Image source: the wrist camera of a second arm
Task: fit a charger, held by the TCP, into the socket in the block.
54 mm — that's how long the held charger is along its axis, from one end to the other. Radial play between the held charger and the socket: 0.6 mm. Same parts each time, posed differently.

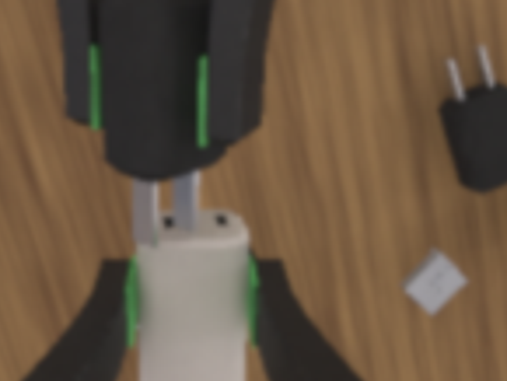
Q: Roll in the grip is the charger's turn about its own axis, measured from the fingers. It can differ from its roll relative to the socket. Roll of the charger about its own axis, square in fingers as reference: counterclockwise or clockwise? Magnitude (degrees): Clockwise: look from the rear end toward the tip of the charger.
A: clockwise, 19°

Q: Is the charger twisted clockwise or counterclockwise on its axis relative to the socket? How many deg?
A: counterclockwise, 40°

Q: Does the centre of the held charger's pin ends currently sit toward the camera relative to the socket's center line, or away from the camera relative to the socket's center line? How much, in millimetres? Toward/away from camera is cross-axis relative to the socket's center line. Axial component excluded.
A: toward, 9.9 mm

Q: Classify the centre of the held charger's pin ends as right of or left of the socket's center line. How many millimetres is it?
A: left, 6.9 mm

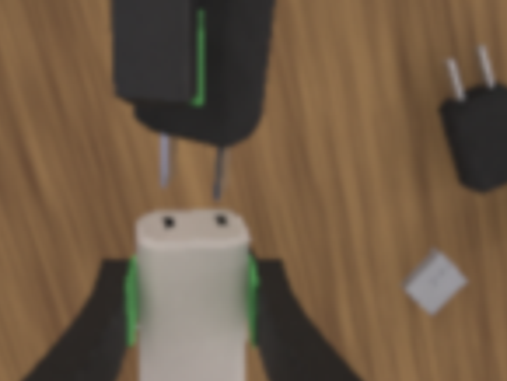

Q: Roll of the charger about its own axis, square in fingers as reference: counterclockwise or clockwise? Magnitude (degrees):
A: counterclockwise, 1°

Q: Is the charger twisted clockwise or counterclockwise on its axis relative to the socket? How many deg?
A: clockwise, 26°

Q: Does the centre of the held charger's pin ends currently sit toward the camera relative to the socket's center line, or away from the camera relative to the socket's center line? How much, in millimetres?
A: toward, 4.4 mm

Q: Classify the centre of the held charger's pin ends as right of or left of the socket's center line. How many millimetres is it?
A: left, 0.3 mm

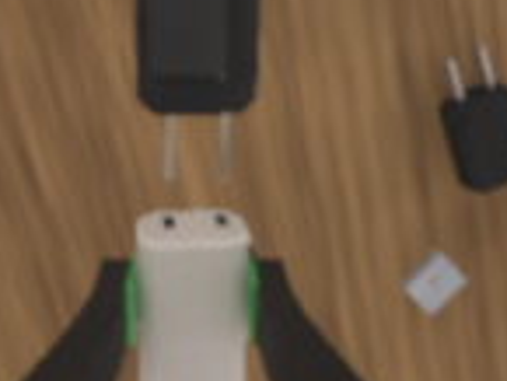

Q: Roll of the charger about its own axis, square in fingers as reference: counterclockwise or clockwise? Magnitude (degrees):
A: counterclockwise, 7°

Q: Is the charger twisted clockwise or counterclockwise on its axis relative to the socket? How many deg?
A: 0°

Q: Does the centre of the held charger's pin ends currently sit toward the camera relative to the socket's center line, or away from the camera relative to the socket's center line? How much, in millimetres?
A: toward, 0.4 mm

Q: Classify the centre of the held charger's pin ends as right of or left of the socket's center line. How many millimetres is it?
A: 0.0 mm

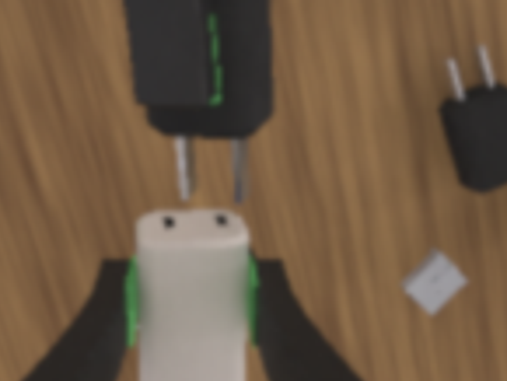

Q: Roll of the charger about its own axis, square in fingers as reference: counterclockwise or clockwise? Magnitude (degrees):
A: clockwise, 3°

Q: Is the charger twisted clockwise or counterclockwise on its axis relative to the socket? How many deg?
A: clockwise, 28°

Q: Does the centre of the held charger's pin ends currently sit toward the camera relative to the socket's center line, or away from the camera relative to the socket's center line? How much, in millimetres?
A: toward, 7.0 mm

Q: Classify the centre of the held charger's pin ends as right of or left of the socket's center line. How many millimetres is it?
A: right, 4.8 mm

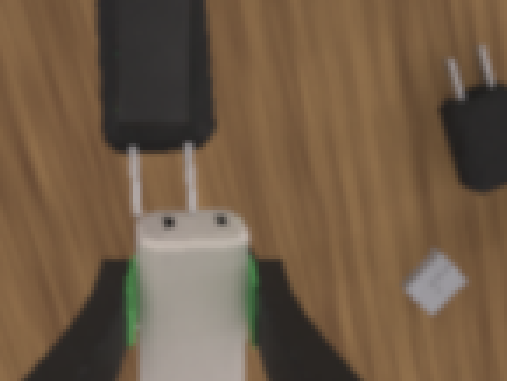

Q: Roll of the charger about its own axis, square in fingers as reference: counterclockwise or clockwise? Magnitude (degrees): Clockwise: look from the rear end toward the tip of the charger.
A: 0°

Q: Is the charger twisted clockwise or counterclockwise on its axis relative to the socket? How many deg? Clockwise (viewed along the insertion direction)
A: 0°

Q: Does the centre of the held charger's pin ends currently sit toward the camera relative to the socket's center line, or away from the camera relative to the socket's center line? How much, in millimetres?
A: toward, 5.1 mm

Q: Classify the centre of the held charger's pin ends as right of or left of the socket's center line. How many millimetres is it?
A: left, 7.2 mm

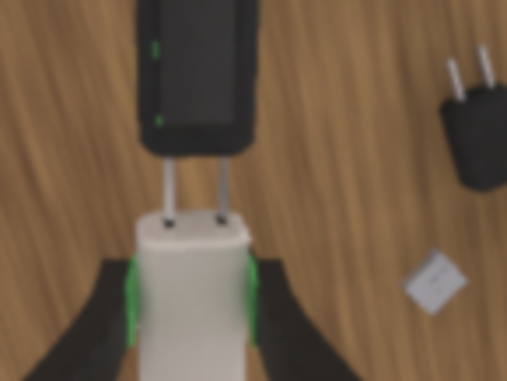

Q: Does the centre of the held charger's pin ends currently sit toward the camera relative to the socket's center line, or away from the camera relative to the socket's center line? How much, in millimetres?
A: 0.0 mm

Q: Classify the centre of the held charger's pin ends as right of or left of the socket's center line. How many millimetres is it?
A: 0.0 mm

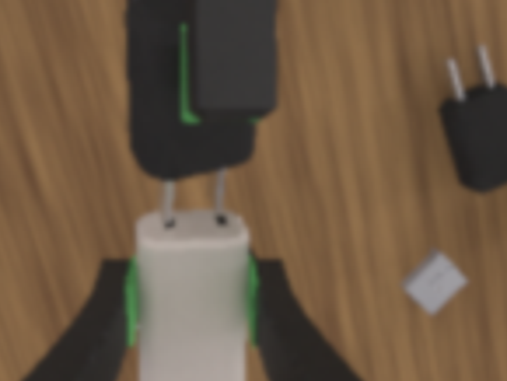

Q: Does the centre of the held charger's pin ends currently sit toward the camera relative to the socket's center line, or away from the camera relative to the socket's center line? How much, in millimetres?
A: away, 0.7 mm

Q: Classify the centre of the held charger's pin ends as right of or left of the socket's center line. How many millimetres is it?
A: left, 1.5 mm
